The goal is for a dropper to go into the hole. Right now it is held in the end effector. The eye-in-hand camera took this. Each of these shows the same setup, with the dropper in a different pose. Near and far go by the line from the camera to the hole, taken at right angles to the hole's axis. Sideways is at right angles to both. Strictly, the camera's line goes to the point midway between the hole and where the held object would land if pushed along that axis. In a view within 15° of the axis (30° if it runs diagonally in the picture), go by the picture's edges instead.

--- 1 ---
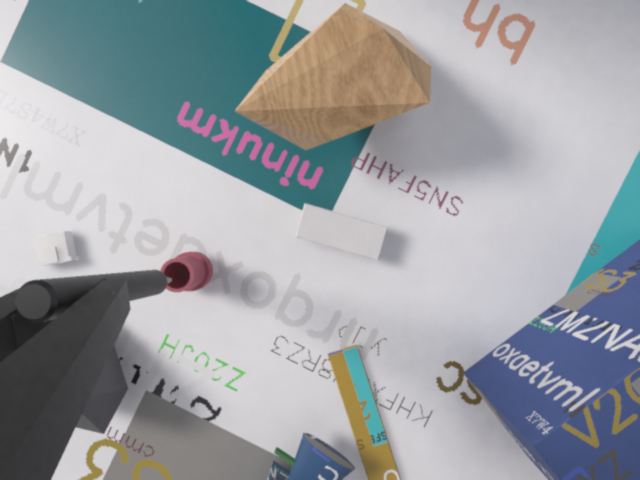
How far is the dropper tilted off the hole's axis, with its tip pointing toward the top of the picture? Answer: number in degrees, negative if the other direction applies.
-3
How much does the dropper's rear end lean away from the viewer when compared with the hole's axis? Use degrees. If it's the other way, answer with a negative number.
-1
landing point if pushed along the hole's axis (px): (175, 278)
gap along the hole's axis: 0.6 cm

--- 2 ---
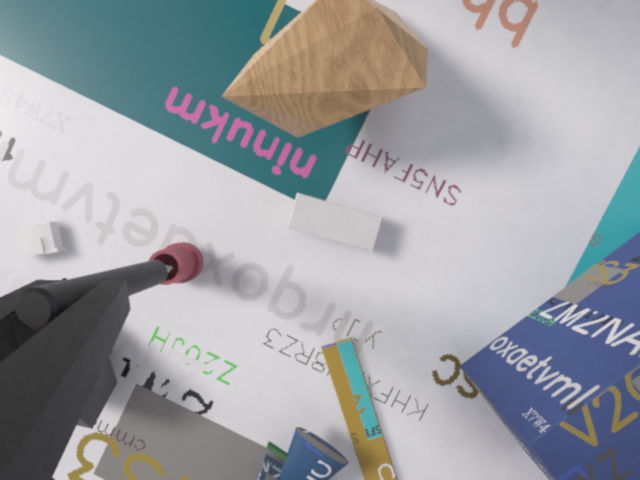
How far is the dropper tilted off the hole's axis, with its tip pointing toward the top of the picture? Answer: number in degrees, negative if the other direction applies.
0
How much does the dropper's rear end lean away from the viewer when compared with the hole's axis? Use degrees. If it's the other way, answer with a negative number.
0
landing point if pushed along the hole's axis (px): (171, 267)
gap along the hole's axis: 0.0 cm

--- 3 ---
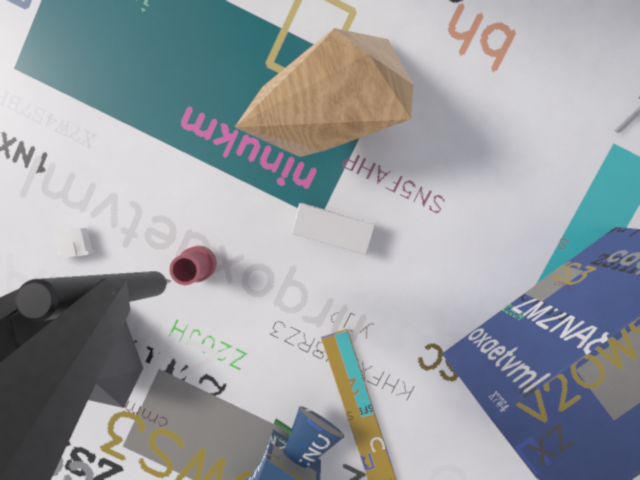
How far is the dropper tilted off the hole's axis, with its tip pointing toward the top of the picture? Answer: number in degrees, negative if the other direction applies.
-7
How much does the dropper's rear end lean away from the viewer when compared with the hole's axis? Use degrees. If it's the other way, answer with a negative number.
-4
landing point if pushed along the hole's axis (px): (190, 270)
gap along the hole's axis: 2.9 cm

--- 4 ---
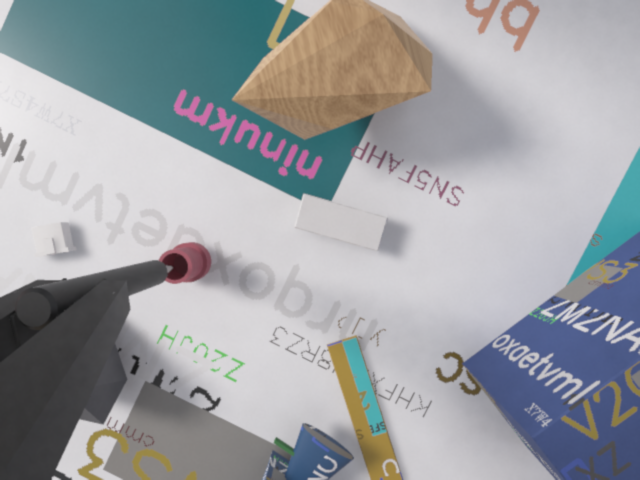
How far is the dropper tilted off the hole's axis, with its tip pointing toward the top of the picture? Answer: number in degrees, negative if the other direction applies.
0
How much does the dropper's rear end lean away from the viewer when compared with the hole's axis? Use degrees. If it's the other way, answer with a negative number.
0
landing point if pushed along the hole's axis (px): (174, 266)
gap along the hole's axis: 0.4 cm

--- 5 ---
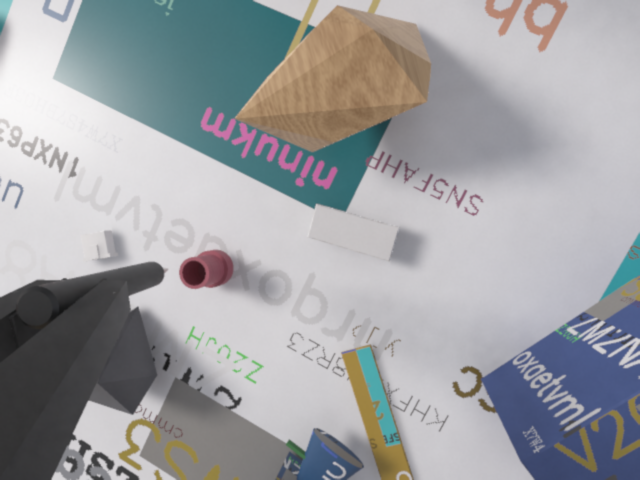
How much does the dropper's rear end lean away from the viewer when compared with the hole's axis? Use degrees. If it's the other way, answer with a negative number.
-11
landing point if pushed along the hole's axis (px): (189, 264)
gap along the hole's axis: 2.1 cm

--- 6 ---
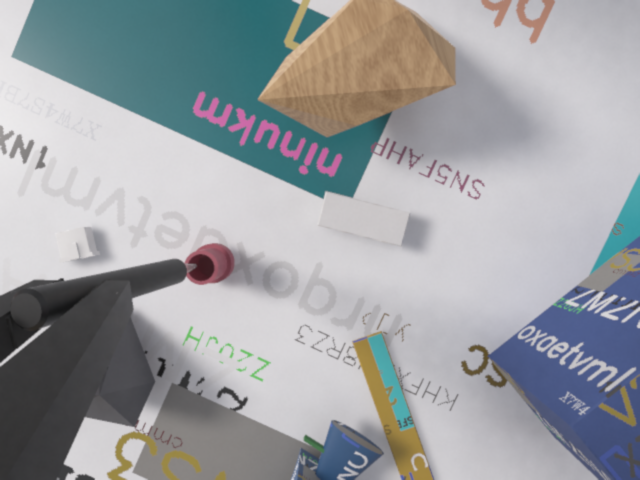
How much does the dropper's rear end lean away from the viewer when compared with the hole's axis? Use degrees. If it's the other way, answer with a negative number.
+8
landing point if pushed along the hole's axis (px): (199, 264)
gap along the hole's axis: 0.6 cm

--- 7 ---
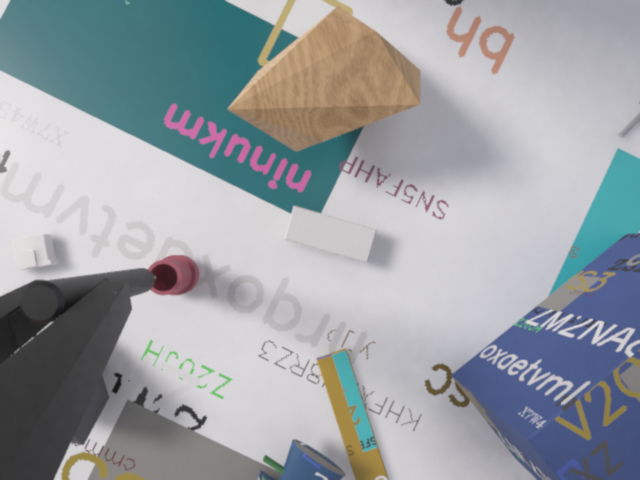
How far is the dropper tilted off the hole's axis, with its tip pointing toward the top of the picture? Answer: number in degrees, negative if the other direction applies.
+1
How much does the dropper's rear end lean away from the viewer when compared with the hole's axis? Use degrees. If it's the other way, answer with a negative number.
-2
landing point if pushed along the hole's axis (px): (155, 277)
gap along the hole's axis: 0.1 cm
